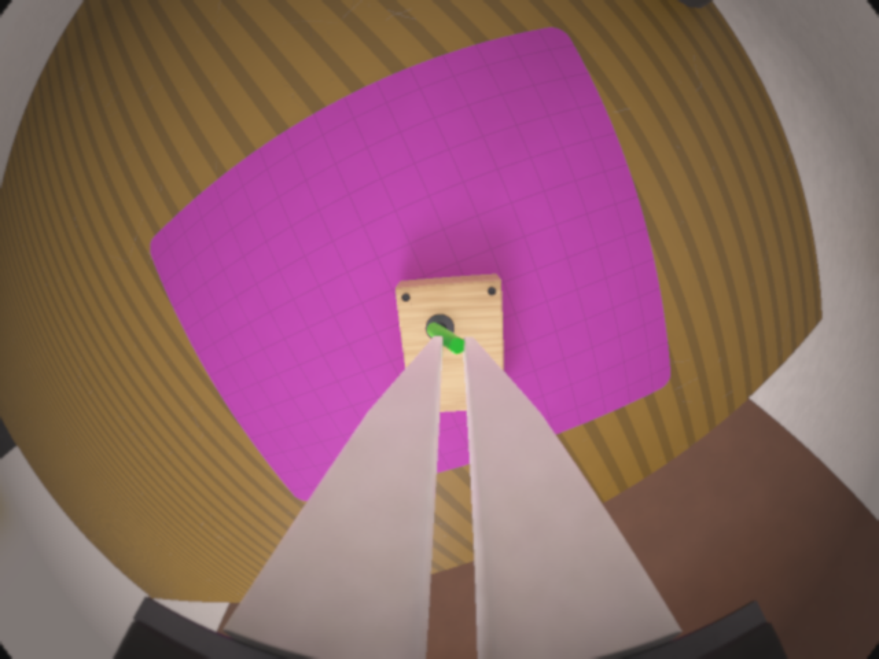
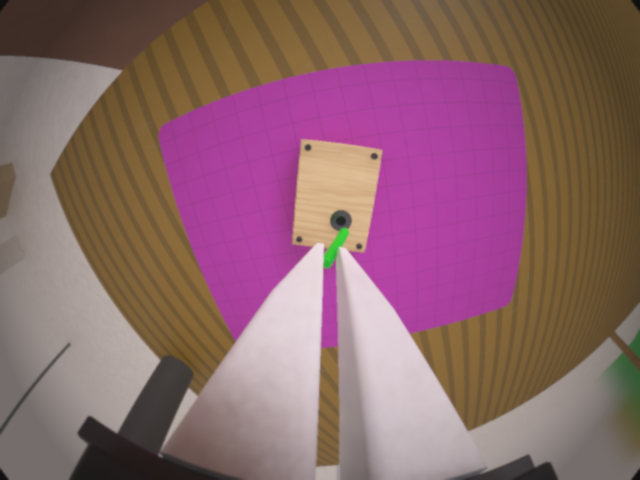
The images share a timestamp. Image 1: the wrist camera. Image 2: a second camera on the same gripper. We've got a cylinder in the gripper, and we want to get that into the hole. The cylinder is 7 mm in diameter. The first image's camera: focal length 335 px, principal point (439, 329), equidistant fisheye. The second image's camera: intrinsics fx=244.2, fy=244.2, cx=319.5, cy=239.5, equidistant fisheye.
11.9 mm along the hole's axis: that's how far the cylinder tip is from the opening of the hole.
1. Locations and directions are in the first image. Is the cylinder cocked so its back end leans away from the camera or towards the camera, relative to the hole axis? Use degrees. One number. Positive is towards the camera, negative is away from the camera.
12

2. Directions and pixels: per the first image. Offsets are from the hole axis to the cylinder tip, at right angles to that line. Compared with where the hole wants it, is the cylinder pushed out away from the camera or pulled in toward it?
Pulled in

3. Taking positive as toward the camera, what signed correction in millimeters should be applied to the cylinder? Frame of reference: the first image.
-3 mm

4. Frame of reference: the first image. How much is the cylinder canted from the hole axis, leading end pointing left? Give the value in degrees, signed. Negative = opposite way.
15

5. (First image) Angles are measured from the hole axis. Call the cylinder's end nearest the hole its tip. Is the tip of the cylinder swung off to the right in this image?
No.

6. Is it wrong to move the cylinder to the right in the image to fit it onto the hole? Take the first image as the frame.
No

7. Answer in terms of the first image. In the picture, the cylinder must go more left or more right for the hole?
More right

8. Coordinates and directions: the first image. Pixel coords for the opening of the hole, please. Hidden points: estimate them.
(440, 328)

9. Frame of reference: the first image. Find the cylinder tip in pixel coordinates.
(433, 329)

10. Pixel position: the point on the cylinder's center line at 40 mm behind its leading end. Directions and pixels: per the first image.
(456, 345)

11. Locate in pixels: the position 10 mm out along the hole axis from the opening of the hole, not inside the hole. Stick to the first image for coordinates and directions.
(439, 334)

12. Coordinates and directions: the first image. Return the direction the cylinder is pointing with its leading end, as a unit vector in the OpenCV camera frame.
[-0.25, -0.16, 0.95]

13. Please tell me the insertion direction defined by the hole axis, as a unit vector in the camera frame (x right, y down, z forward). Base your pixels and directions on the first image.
[0.03, -0.33, 0.94]

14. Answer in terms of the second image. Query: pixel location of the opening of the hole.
(341, 221)

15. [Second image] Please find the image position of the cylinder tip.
(344, 232)

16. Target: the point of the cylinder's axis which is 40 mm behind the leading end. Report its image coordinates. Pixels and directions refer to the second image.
(326, 262)

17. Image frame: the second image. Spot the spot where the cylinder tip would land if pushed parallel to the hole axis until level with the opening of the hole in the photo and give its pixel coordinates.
(343, 226)

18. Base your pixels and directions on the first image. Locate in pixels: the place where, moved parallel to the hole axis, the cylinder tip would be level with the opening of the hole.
(434, 322)

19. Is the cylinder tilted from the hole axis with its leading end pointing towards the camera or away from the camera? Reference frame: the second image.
towards
